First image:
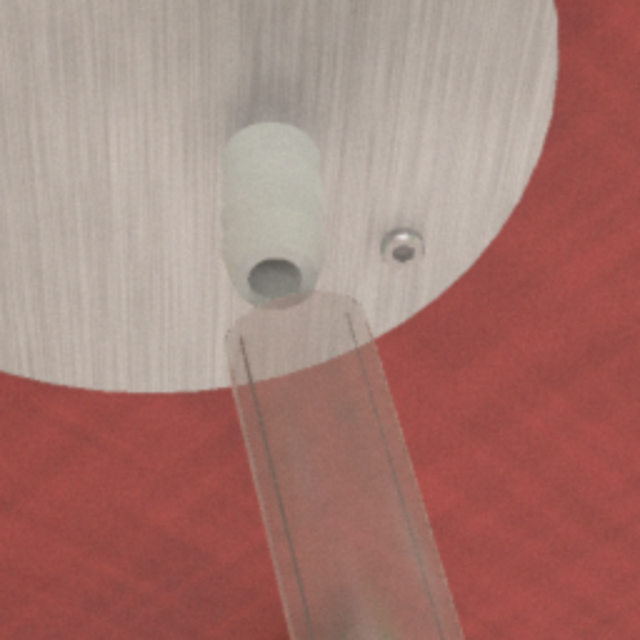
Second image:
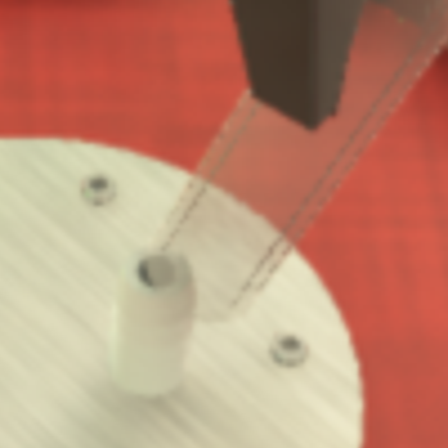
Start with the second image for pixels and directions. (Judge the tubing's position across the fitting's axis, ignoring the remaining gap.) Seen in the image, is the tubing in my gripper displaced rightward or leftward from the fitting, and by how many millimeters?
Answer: Rightward, 4 mm

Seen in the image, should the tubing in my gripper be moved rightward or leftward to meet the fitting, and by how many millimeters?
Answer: Leftward, 4 mm

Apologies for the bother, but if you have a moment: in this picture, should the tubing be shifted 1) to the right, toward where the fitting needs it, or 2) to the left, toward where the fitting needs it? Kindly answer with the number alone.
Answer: 2

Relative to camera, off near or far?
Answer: Near

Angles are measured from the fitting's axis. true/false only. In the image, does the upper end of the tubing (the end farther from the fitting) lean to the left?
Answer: false

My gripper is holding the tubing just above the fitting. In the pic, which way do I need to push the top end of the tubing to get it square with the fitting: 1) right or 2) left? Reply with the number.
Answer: 2
